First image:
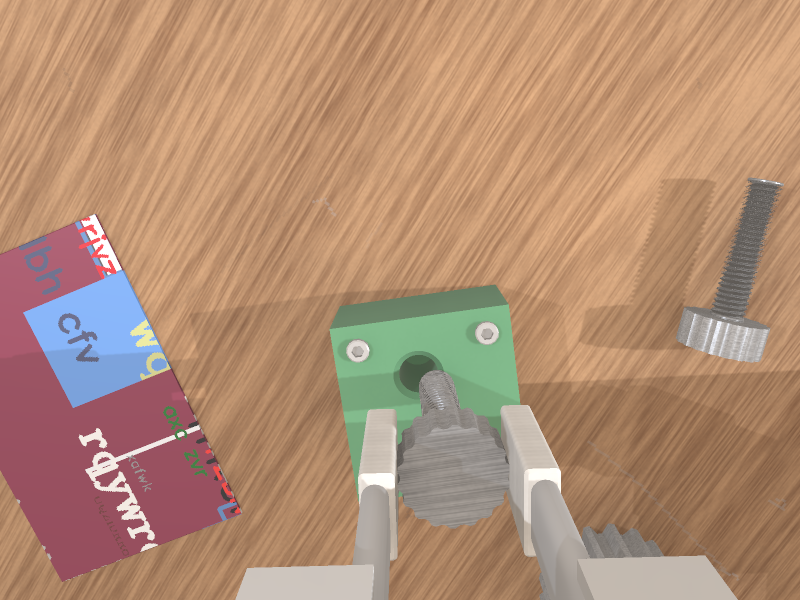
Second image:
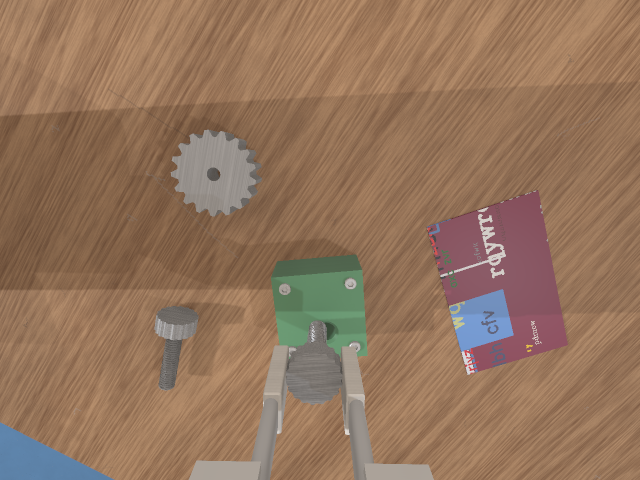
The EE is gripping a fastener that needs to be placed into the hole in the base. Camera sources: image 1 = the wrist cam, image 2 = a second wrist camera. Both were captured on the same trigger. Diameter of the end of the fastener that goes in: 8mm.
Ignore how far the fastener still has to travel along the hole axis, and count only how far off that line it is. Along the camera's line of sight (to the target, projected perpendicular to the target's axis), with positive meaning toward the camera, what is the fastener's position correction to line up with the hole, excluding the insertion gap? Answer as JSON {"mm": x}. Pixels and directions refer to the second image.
{"mm": -2.6}
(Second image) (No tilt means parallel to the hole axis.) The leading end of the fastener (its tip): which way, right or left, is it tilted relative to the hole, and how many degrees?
Right, 2°
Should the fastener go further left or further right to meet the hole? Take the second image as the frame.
right
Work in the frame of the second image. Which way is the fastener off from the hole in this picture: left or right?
left
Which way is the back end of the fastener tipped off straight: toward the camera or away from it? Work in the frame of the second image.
The back end is tipped toward the camera.
